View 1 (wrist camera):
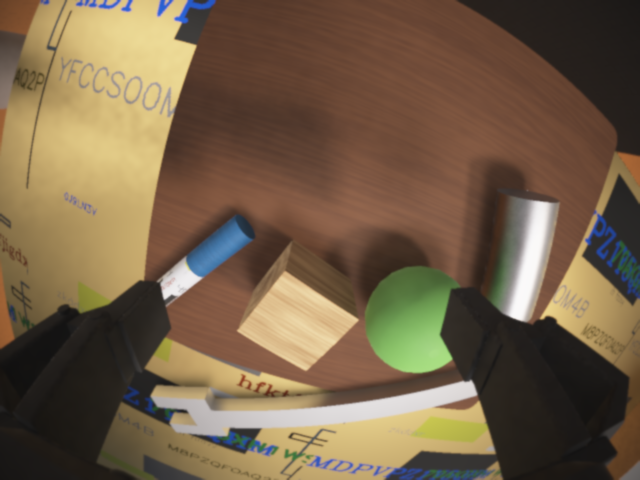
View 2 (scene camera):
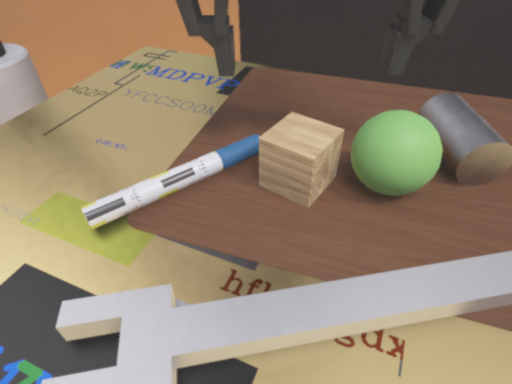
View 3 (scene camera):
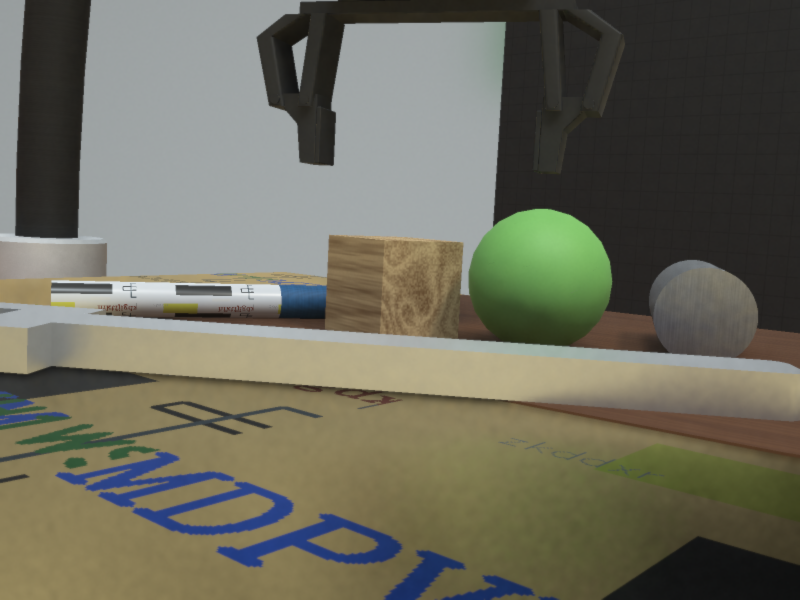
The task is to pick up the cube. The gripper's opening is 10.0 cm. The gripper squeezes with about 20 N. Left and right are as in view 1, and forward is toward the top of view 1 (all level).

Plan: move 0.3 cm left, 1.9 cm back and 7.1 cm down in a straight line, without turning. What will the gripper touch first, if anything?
The ball
